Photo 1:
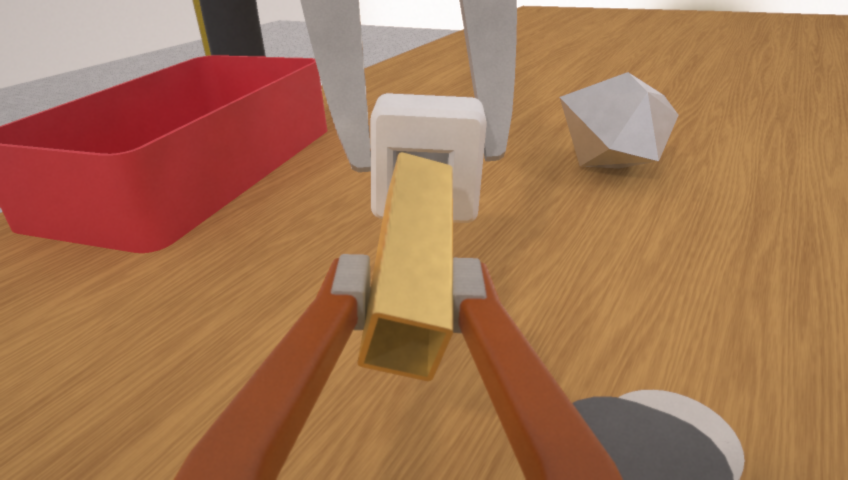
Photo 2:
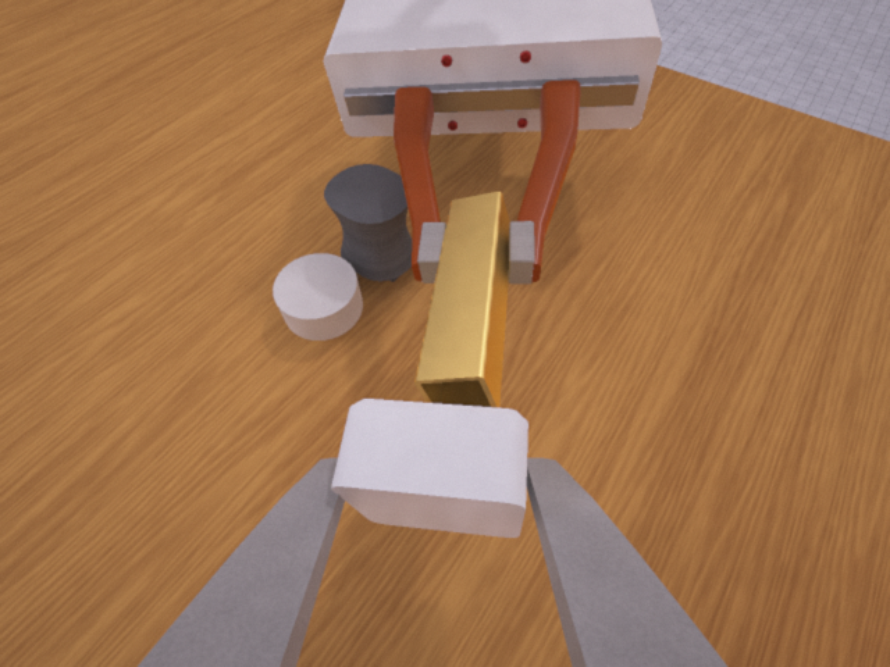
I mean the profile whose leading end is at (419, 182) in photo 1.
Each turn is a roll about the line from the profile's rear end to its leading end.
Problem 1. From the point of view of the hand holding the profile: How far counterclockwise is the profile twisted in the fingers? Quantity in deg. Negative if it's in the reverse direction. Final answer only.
-13

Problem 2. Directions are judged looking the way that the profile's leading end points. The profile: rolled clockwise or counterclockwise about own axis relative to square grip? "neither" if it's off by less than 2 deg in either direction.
clockwise

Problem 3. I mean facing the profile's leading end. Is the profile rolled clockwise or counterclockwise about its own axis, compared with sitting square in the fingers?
counterclockwise

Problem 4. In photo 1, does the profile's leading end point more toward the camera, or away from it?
away
